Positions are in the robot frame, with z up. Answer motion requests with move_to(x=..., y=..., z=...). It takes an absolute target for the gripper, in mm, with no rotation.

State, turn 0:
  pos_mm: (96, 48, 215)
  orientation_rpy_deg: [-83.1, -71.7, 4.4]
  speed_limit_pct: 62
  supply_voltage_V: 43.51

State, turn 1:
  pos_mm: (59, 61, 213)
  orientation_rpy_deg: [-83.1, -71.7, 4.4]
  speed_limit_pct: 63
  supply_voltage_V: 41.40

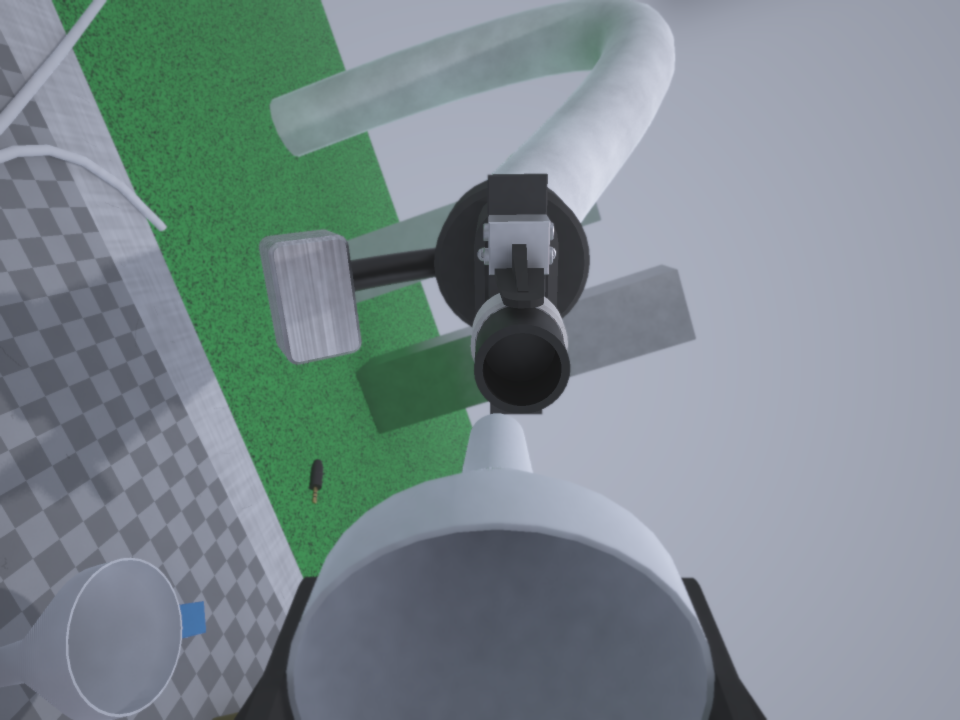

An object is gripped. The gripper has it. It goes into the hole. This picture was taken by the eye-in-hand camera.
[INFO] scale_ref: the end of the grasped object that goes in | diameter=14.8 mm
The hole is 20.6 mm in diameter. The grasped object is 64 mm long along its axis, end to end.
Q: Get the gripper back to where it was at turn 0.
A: move_to(x=96, y=48, z=215)
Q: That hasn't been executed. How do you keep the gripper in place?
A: move_to(x=59, y=61, z=213)
